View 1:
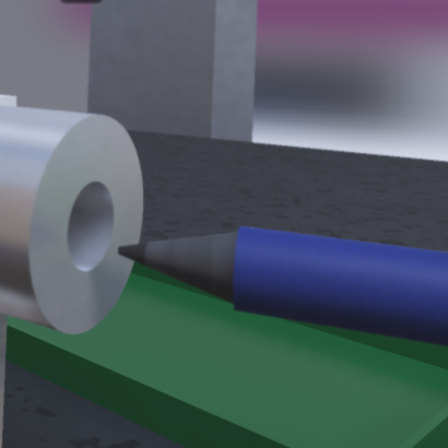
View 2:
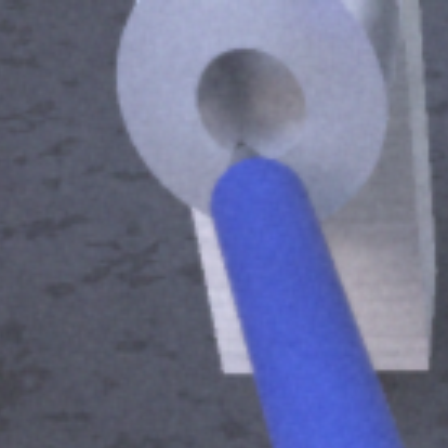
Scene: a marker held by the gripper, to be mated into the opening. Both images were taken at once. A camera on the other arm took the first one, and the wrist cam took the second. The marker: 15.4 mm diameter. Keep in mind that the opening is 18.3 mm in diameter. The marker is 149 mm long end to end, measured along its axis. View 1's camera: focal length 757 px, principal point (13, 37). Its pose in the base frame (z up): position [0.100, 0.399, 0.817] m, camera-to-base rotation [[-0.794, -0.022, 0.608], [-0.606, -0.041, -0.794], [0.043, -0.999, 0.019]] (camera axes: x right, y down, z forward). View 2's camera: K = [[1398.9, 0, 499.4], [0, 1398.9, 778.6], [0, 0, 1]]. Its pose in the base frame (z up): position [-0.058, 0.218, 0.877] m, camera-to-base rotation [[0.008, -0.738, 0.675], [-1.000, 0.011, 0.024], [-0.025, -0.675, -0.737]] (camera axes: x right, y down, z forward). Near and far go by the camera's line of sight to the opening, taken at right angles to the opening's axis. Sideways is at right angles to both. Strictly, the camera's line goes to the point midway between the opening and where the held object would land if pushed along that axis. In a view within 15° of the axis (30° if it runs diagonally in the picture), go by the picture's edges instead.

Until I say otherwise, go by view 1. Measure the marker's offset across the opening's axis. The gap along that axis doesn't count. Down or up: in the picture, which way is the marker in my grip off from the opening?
down
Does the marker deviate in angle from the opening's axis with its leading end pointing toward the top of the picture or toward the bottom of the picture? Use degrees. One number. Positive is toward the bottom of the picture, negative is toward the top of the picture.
3.7
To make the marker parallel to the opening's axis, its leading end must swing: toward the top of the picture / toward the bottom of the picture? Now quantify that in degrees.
3.7 deg up
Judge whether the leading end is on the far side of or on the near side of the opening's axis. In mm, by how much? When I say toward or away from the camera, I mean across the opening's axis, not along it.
0.5 mm to the near side
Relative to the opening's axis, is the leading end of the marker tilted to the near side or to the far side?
Near side
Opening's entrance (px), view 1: (91, 225)
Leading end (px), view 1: (118, 250)
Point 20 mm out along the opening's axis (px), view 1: (181, 243)
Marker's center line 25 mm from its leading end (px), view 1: (249, 269)
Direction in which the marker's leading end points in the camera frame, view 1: [-0.93, -0.04, 0.38]
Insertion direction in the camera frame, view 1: [-0.79, -0.02, 0.61]
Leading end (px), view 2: (240, 145)
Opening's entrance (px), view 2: (251, 106)
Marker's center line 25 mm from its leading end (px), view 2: (262, 214)
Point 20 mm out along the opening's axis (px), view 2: (235, 158)
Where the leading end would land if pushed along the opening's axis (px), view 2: (246, 127)
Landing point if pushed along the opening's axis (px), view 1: (87, 243)
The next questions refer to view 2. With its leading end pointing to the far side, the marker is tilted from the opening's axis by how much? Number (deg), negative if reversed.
6.4
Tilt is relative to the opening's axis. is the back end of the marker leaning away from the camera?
no
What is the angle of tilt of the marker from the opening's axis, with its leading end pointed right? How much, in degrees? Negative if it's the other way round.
-13.8
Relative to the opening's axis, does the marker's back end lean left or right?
Right
